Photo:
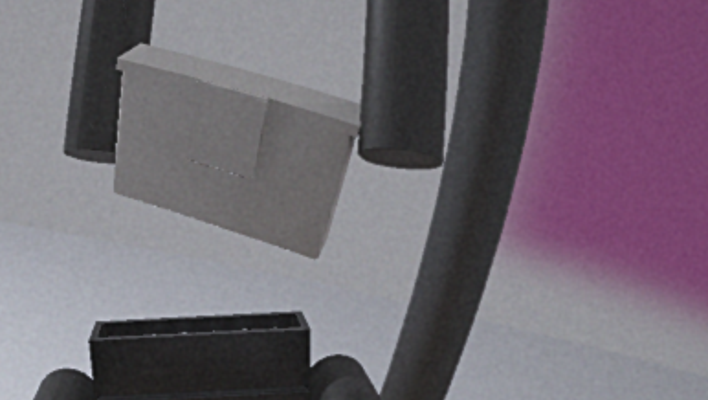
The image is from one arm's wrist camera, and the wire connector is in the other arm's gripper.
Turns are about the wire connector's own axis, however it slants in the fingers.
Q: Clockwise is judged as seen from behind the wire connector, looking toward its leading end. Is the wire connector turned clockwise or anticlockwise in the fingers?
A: Anticlockwise

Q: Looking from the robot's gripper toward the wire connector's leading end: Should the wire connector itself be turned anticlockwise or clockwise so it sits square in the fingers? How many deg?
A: Clockwise, 5 deg

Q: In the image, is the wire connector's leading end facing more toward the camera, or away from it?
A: Away

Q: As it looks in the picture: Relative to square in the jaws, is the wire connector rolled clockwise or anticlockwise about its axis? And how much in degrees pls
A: Anticlockwise, 5 deg

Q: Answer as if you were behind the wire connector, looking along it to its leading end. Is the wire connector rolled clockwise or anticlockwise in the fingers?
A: Anticlockwise
